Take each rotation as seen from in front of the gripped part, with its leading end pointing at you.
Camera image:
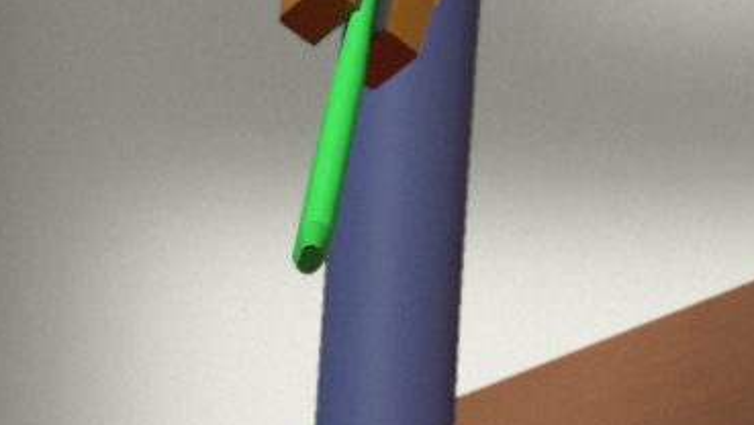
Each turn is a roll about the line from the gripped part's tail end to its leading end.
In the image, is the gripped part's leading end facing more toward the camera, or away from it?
toward
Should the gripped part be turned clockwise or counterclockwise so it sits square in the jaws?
clockwise
